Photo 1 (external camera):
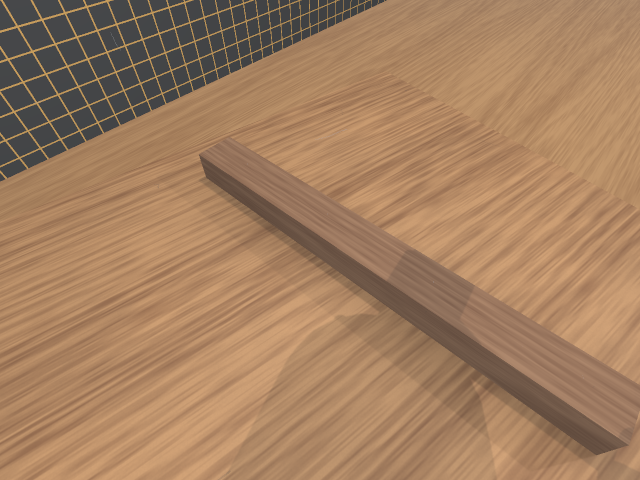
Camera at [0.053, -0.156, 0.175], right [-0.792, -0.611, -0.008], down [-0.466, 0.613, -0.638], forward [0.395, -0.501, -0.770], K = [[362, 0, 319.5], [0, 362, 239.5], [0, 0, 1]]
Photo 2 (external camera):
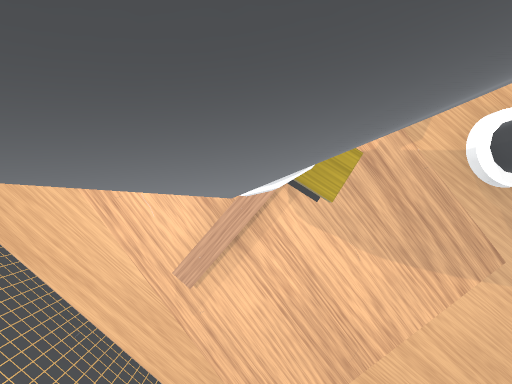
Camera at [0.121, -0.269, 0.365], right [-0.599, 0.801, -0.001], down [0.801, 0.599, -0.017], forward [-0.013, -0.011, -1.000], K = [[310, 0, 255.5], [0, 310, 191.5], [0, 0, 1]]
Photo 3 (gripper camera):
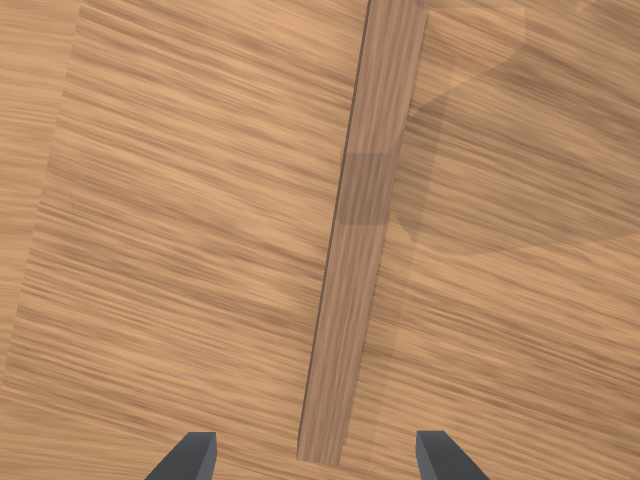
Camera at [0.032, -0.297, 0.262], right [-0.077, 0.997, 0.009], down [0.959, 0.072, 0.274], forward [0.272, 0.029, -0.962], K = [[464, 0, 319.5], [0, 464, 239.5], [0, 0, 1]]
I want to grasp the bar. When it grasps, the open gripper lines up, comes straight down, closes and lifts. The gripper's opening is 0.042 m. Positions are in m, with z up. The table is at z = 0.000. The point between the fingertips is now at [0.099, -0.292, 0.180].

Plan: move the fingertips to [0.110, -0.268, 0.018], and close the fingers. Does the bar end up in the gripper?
Yes

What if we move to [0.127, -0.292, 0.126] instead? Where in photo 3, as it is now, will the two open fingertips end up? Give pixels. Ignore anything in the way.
[248, 401] and [371, 400]

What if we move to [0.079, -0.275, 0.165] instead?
[307, 328] and [489, 327]

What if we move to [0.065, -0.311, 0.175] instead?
[131, 276] and [342, 275]

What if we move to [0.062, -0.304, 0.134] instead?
[210, 216] and [357, 216]

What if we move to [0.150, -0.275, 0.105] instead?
[297, 421] and [403, 420]
